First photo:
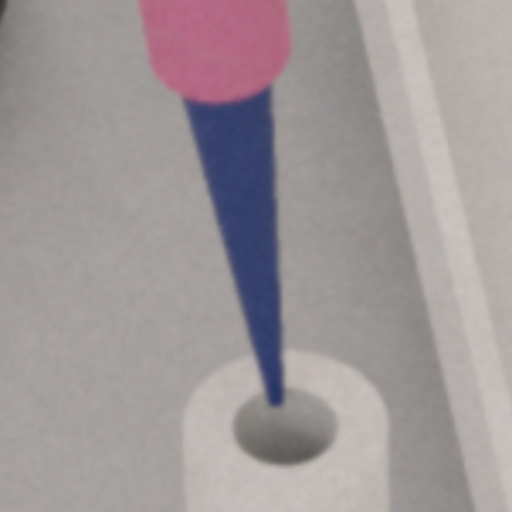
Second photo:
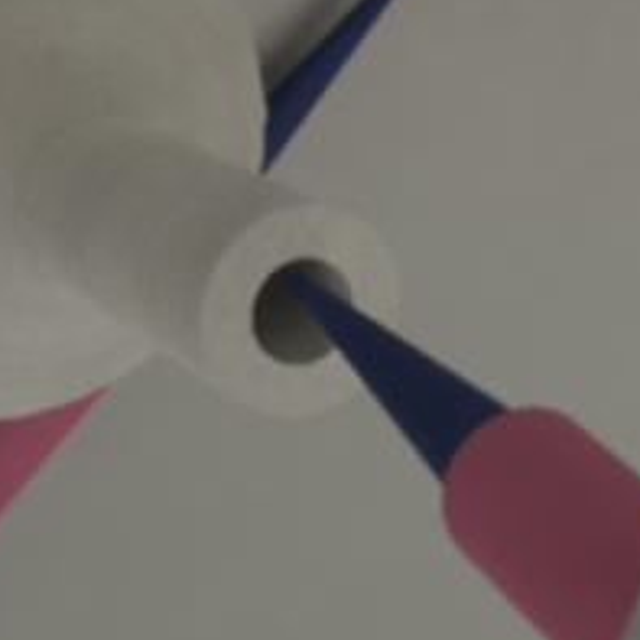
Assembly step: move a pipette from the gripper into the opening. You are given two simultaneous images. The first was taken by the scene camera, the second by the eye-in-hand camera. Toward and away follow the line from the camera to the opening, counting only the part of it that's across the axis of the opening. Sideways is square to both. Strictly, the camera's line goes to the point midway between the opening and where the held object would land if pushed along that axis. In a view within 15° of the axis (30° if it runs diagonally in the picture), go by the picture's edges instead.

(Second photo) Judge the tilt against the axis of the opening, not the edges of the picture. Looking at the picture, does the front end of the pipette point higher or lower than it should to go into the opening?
higher
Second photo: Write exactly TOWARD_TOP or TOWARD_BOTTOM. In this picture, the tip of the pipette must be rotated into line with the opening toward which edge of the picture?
TOWARD_BOTTOM
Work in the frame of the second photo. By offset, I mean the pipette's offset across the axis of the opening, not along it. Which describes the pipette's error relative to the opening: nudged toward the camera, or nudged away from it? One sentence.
It's nudged toward the camera.
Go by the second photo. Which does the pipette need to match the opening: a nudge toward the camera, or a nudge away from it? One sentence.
It needs a nudge away from the camera.
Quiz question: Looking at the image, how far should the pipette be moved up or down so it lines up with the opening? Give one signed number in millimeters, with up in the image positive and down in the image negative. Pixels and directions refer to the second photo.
-1.5 mm
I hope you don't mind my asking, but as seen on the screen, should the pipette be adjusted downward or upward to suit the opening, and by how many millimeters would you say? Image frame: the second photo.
Downward, 1.5 mm
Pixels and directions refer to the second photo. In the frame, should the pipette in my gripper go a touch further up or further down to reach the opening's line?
down
